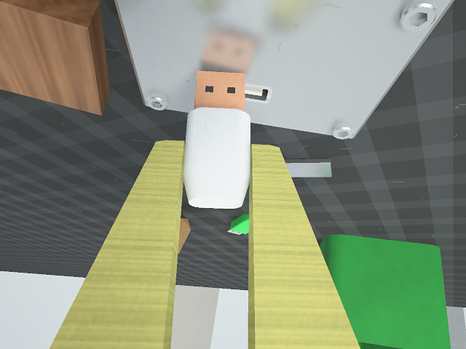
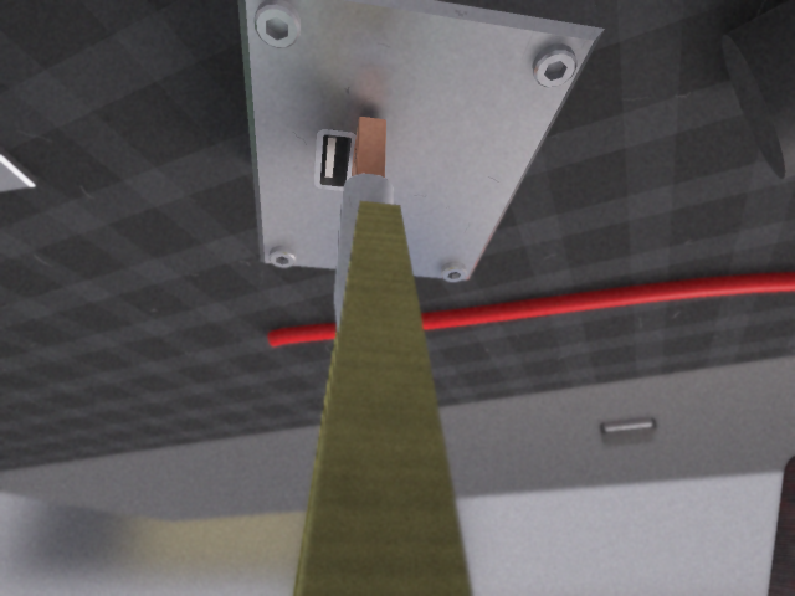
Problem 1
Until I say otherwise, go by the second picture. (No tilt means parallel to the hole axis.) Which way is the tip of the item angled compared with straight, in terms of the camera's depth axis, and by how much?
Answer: Toward the camera, 7°
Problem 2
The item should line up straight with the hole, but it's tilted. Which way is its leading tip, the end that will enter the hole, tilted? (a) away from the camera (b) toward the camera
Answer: b
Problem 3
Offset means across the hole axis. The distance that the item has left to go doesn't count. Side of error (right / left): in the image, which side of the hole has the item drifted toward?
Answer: Right
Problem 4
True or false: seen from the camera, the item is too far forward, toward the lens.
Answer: True
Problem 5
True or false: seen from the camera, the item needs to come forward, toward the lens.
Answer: False
